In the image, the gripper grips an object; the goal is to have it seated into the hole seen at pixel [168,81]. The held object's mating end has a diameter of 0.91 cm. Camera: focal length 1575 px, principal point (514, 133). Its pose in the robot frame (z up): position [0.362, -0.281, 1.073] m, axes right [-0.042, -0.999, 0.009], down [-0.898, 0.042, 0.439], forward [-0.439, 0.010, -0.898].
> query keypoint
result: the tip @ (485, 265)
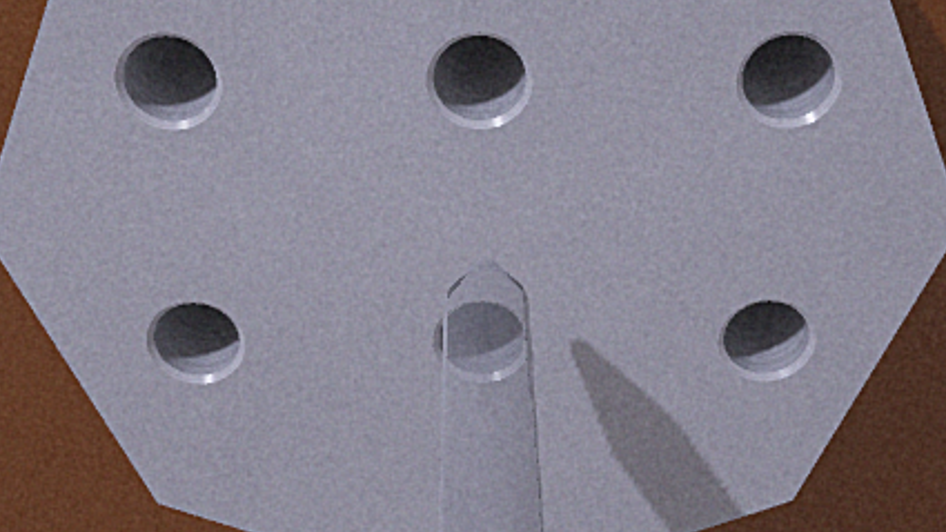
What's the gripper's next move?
Shift the object 38.5 mm left and 8.8 mm towards the camera. Then slide it straight in.

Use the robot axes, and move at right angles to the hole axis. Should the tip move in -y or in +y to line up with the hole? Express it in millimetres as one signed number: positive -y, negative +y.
-34.6

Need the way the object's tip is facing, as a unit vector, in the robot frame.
[0.02, 0.02, -1.00]

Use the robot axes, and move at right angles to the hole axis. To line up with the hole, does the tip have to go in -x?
No

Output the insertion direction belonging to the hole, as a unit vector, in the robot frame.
[0.00, 0.00, -1.00]

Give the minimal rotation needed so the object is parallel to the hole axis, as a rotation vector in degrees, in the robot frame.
[-1, 1, 0]

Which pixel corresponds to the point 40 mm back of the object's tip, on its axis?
(491, 507)

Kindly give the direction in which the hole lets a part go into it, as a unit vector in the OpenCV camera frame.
[-0.01, -0.44, 0.90]

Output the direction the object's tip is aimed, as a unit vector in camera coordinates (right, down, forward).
[-0.03, -0.46, 0.89]

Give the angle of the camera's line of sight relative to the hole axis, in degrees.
27°

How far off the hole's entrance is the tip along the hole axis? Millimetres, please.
10.9 mm

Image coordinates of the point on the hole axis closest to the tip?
(149, 124)

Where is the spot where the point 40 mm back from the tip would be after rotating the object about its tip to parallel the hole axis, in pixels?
(482, 500)

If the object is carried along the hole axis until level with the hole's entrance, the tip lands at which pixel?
(486, 217)
